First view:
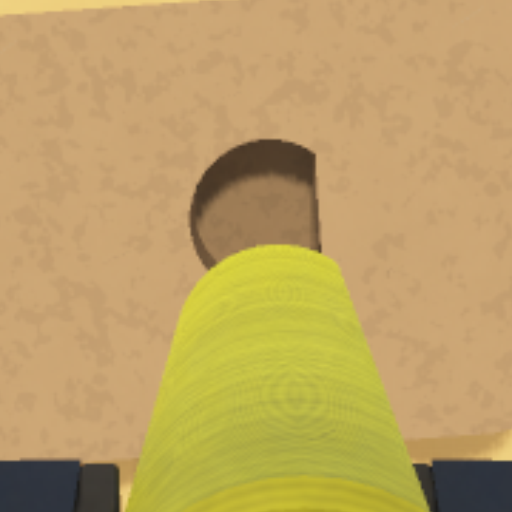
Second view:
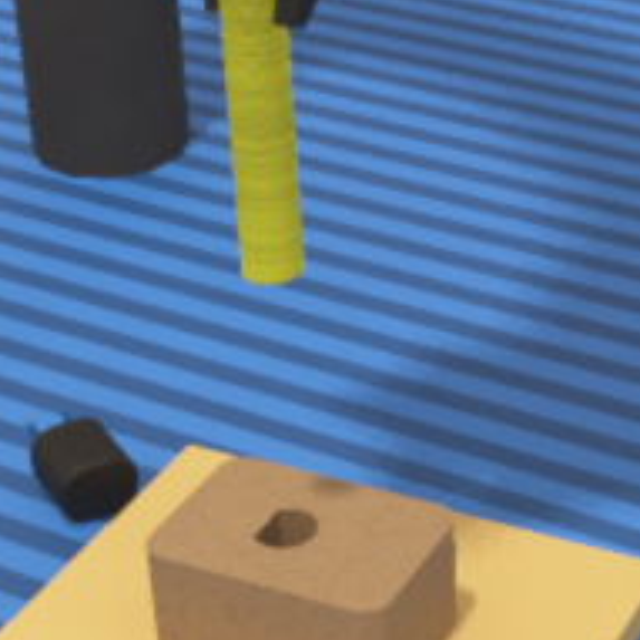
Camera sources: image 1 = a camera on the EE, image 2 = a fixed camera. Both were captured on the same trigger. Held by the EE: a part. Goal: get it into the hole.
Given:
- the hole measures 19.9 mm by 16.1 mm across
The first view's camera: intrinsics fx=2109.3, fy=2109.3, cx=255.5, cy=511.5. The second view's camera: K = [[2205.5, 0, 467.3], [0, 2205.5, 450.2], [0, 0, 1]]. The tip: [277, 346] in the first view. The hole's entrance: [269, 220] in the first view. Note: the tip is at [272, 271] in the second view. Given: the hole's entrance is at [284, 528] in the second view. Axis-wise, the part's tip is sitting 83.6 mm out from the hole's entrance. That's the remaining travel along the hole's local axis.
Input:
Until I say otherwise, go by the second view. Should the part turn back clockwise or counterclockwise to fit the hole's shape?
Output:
counterclockwise

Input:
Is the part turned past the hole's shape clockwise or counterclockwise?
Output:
clockwise

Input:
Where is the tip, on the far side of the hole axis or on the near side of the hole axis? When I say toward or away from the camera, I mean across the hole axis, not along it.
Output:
Far side

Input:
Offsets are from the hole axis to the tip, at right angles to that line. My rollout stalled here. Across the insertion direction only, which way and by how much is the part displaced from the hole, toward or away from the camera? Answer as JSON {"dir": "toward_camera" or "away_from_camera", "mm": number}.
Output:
{"dir": "away_from_camera", "mm": 3}
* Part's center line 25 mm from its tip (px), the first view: [281, 393]
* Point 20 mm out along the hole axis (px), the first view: [270, 234]
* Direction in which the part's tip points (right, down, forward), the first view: [0.00, -0.22, 0.98]
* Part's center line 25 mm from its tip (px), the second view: [266, 189]
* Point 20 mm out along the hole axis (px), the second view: [280, 471]
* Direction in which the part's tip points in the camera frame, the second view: [0.02, 0.83, 0.55]
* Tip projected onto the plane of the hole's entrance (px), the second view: [291, 520]
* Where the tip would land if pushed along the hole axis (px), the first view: [271, 252]

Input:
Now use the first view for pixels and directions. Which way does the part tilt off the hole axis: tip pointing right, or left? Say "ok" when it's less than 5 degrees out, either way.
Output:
ok
